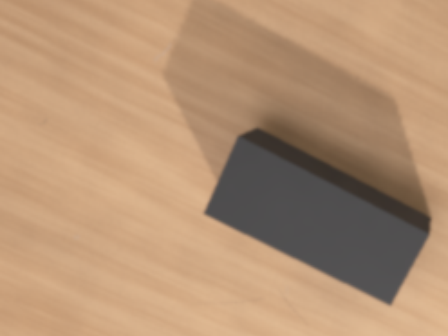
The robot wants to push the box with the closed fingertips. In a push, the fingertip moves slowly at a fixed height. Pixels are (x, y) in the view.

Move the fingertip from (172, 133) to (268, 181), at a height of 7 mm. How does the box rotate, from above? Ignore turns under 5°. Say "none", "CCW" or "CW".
none
